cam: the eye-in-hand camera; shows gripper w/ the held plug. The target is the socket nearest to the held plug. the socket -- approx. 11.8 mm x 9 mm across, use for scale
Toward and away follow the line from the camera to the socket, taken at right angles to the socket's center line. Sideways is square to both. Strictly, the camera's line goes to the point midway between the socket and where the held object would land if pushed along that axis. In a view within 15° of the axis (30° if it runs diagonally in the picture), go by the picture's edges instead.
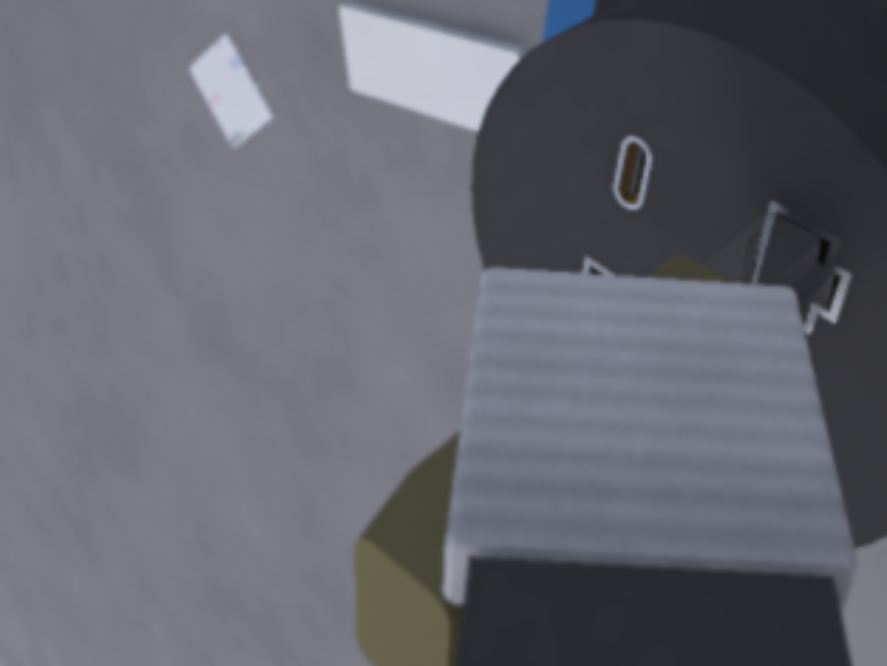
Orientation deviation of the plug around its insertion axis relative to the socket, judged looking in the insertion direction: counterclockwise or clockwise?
counterclockwise
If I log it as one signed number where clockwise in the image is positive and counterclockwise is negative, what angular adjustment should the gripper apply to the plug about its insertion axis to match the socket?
4°
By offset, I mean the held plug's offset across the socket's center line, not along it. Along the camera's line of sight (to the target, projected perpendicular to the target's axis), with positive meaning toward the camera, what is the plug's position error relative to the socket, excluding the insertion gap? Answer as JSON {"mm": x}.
{"mm": 1}
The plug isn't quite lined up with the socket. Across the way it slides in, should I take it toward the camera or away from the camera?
away
